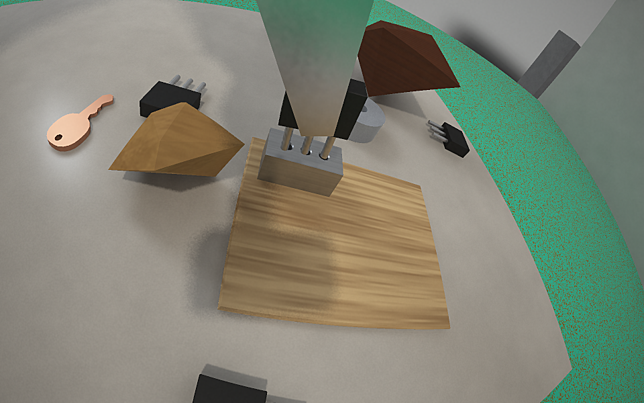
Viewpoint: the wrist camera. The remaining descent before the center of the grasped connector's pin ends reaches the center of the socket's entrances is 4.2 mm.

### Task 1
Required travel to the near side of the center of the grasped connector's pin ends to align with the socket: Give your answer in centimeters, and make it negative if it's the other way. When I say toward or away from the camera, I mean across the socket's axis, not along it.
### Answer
-0.60

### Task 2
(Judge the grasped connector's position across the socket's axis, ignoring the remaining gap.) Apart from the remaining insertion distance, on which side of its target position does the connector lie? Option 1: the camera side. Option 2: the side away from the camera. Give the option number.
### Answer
1

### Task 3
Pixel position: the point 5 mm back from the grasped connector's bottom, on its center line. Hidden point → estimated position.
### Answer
(307, 142)

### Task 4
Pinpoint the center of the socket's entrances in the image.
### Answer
(306, 150)

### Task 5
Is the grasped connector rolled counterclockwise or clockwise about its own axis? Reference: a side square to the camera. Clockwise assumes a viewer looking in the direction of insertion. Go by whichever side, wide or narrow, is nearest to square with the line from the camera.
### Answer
Counterclockwise

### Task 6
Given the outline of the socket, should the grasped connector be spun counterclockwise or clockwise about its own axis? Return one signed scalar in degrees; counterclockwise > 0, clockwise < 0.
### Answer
0.0

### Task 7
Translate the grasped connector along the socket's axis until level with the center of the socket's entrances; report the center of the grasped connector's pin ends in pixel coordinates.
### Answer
(301, 158)

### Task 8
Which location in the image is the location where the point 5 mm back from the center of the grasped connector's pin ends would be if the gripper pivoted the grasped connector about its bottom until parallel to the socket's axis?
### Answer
(308, 142)

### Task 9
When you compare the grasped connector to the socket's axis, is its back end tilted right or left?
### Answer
Left

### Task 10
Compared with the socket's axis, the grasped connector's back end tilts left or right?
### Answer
Left

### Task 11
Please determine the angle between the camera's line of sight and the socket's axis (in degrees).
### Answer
49.8 deg

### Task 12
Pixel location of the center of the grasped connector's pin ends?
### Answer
(304, 151)

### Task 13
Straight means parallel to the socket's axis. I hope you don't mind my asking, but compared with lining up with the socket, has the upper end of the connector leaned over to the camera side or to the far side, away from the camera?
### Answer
Camera side

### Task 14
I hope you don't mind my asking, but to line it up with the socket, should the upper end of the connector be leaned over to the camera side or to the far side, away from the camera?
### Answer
Far side

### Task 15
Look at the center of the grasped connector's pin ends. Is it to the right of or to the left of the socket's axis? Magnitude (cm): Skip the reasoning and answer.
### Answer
Left, 0.05 cm

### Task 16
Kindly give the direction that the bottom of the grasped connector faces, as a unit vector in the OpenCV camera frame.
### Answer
[-0.27, 0.56, 0.78]
